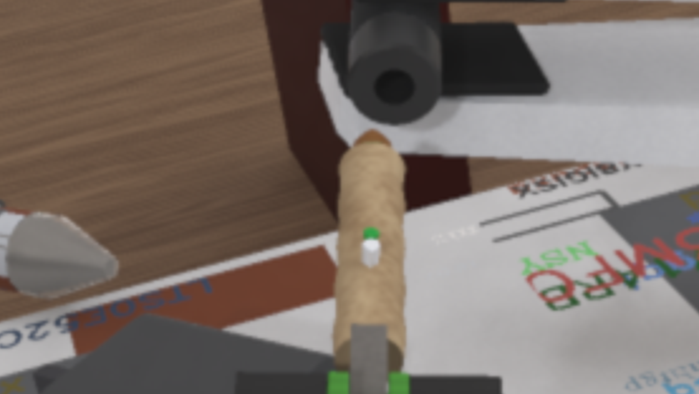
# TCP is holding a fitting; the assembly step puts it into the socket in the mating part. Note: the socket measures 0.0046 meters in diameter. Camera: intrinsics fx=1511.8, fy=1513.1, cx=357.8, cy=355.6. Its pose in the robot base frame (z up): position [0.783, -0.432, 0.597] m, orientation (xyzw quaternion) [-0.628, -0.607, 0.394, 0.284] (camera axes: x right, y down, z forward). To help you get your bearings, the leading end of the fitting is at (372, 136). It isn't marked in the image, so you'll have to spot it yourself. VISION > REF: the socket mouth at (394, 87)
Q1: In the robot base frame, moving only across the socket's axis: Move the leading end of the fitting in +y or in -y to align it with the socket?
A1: +y

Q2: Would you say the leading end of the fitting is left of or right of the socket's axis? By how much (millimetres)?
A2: 2.2 mm left

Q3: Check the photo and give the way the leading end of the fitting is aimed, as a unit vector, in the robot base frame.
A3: [-0.99, -0.01, 0.16]

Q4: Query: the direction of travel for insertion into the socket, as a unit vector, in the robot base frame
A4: [-0.99, 0.00, 0.15]
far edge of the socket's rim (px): (393, 104)
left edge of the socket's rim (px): (373, 86)
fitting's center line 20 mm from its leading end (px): (370, 252)
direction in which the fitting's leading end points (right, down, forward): [0.02, -0.66, 0.75]
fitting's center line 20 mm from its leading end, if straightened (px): (368, 251)
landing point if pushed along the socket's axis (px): (374, 86)
